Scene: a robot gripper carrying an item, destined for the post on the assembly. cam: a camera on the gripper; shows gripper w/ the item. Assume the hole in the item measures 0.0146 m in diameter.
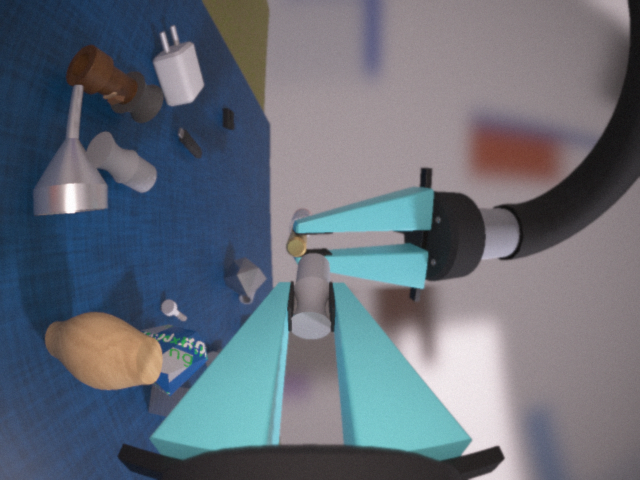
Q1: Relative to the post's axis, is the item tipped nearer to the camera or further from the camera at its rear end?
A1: further
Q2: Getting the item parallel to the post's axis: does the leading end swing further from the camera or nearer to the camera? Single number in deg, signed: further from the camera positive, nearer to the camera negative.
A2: 20
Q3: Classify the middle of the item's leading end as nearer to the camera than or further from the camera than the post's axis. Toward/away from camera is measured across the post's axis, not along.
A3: further
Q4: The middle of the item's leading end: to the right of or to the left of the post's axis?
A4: right
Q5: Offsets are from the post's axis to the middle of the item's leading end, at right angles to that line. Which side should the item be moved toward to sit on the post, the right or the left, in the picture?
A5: left
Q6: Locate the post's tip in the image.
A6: (295, 247)
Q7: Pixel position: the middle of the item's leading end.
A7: (313, 265)
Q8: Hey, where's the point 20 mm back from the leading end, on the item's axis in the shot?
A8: (312, 288)
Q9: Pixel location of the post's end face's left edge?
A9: (288, 246)
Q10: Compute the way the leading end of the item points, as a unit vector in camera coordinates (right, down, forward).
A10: [0.02, -0.55, 0.84]
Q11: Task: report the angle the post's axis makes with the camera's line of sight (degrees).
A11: 15
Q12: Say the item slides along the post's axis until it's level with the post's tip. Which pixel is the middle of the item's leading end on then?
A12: (313, 258)
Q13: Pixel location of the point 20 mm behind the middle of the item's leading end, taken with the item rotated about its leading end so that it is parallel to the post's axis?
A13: (314, 277)
